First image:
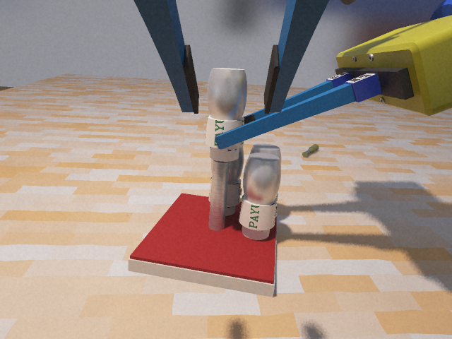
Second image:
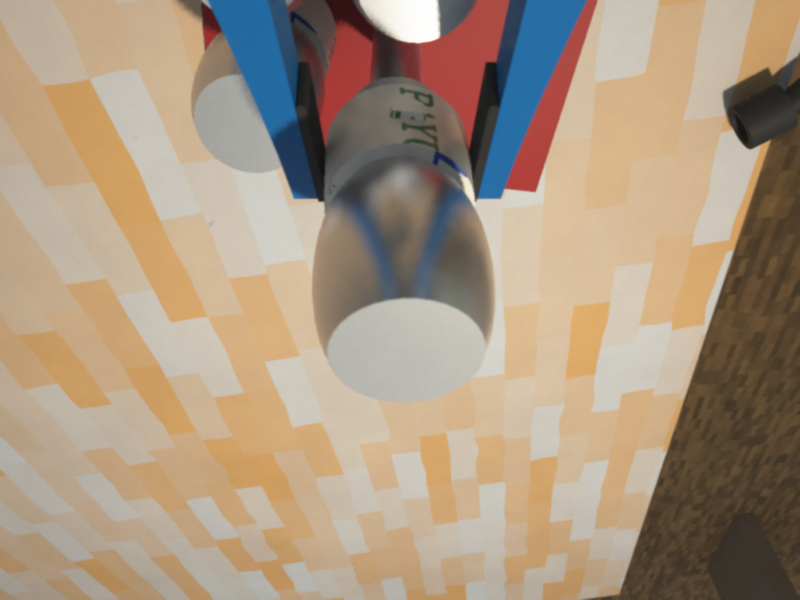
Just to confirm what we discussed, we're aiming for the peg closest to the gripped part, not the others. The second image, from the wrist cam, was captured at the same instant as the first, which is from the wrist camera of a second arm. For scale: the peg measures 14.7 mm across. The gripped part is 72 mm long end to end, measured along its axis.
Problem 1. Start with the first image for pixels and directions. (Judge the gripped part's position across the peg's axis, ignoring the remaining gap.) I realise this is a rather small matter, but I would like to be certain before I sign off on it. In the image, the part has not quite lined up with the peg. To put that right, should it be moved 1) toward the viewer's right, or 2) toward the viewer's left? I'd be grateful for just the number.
2
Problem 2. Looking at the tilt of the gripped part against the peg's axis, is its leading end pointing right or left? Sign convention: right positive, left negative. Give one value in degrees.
+1
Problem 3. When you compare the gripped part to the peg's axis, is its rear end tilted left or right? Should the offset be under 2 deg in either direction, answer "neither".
neither
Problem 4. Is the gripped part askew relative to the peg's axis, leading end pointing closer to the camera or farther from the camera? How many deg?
farther, 1 deg
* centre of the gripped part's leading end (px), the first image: [223, 156]
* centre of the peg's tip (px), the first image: [221, 160]
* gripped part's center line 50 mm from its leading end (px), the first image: [227, 97]
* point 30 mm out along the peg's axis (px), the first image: [224, 125]
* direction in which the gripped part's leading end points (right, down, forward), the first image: [-0.06, 0.94, 0.33]
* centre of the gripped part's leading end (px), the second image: [395, 126]
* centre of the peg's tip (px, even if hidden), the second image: [395, 127]
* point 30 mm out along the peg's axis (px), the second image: [395, 195]
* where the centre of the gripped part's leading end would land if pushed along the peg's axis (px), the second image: [395, 120]
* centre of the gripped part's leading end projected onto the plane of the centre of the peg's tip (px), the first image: [223, 160]
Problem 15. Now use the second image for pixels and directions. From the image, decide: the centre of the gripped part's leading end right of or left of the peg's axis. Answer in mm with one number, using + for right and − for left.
-0.1
